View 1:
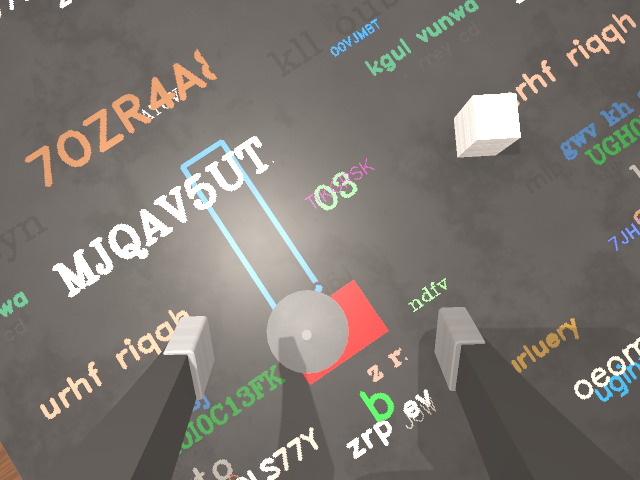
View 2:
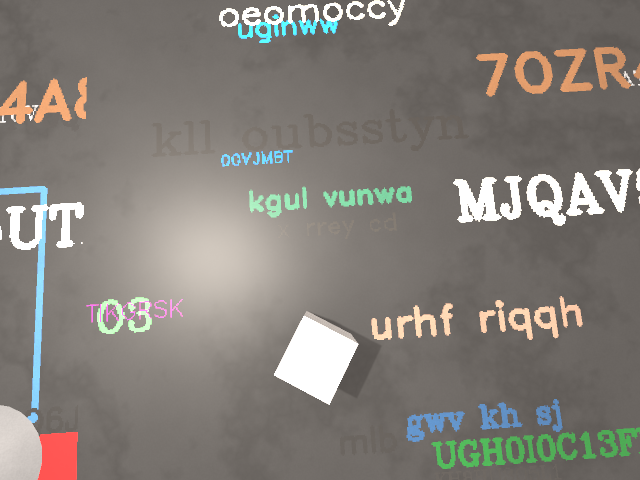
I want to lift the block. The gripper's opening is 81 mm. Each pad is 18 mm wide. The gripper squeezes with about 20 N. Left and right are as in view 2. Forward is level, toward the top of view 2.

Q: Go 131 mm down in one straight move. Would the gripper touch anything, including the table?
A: Yes
